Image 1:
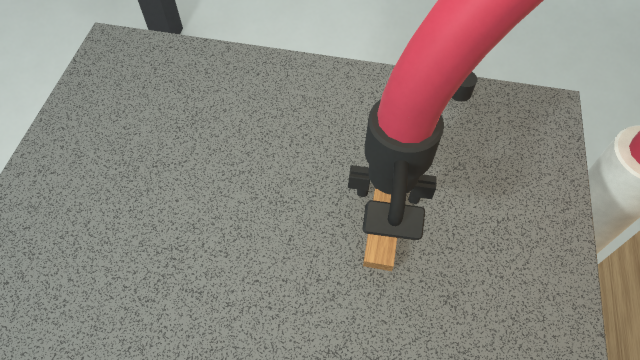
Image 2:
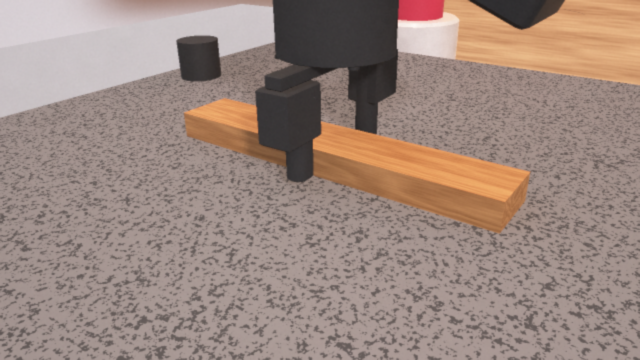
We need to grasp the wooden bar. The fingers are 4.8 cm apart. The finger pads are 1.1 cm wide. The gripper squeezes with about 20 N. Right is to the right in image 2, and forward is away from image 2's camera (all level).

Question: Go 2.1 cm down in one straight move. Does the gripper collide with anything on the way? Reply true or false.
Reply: true
